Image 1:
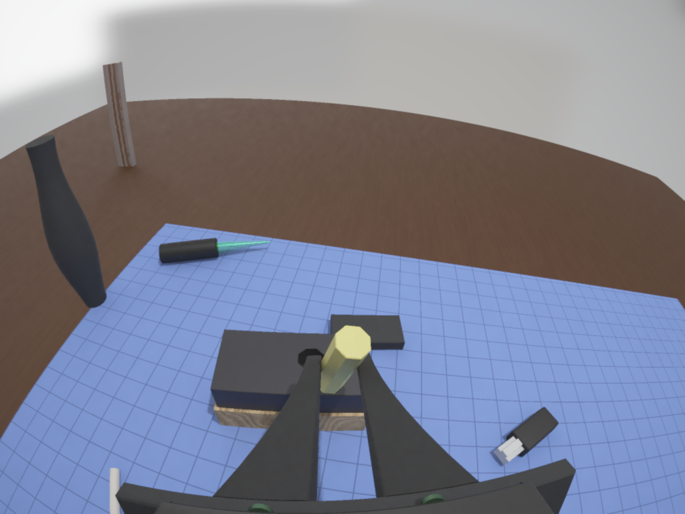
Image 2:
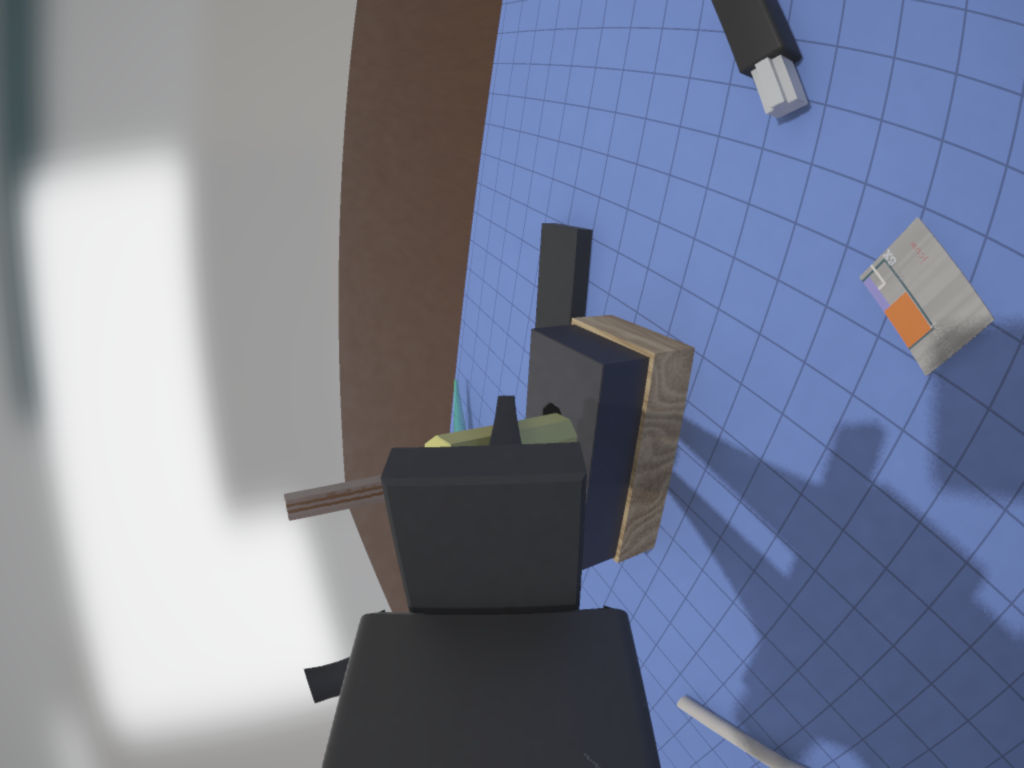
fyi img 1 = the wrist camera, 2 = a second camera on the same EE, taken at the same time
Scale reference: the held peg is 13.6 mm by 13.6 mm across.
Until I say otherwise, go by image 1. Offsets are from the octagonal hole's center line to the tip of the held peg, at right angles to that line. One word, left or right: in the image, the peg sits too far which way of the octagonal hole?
right

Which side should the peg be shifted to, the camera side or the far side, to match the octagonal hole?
The far side, 23.2 mm.

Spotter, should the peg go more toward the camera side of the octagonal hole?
No

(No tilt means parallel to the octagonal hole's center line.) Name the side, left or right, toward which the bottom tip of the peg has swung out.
left

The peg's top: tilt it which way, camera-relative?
Away from the camera.

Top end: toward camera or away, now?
toward
